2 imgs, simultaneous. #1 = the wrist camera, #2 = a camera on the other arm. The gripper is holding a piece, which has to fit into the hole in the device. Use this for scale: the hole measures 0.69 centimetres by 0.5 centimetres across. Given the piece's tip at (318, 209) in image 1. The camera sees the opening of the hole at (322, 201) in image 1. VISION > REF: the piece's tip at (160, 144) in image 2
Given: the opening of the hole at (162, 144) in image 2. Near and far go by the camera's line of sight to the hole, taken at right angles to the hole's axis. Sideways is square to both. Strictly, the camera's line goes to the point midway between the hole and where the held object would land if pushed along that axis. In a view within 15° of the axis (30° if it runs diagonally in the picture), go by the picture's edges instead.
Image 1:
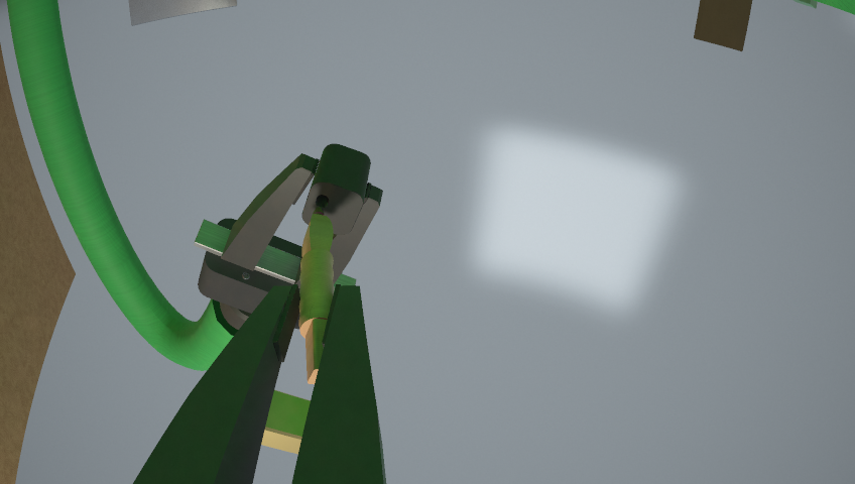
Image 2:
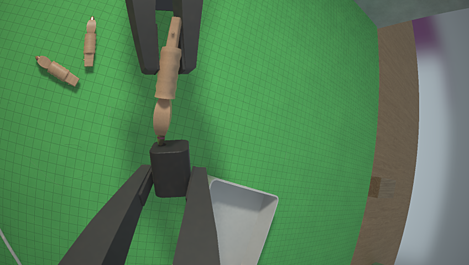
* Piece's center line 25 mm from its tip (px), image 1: (316, 256)
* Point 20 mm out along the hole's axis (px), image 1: (312, 235)
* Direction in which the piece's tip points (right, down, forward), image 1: [-0.15, -0.75, 0.64]
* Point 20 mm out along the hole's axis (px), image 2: (159, 112)
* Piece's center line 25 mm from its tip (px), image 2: (164, 102)
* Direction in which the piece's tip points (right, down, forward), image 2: [-0.15, 0.97, 0.19]
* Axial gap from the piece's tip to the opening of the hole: 1.1 mm
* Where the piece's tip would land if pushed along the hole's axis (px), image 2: (160, 146)
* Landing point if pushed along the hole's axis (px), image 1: (318, 207)
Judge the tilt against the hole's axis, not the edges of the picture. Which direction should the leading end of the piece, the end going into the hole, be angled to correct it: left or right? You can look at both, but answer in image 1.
right
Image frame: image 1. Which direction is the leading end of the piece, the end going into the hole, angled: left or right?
left
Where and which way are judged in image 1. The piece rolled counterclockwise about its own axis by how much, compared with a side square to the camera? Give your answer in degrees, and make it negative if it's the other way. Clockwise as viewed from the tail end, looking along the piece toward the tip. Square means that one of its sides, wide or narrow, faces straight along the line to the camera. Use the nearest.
-13
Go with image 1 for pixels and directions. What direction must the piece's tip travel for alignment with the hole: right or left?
Right
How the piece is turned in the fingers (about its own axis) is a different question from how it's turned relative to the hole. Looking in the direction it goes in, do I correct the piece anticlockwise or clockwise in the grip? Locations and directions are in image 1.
anticlockwise
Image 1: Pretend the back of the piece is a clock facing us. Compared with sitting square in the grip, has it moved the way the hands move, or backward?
It has moved the way the hands move, 25°.
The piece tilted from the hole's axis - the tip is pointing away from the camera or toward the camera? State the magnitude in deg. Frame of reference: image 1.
0 degrees
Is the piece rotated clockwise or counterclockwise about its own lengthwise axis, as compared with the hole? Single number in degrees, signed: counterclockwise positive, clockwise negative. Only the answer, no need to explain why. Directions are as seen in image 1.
0
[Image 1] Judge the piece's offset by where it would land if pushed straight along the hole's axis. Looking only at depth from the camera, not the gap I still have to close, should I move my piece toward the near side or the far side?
Toward the near side.
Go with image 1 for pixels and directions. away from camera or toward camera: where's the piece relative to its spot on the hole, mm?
away from camera, 4.1 mm
